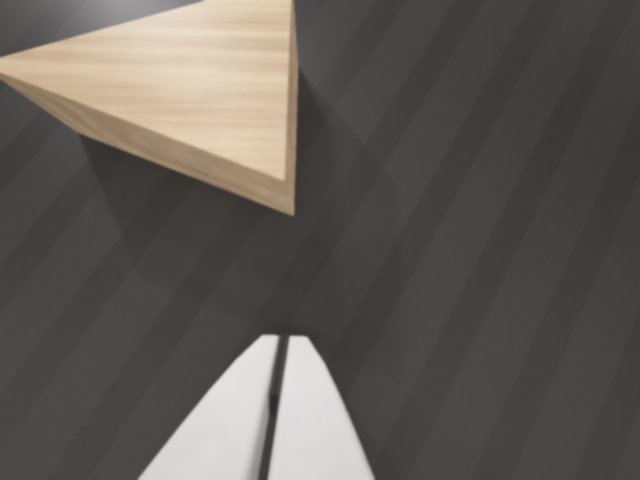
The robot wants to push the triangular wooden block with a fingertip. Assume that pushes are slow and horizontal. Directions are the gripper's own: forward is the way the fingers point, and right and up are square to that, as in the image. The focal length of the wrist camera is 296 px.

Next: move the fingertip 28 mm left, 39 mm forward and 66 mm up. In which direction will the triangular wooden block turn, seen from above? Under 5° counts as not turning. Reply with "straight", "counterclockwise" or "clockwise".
counterclockwise
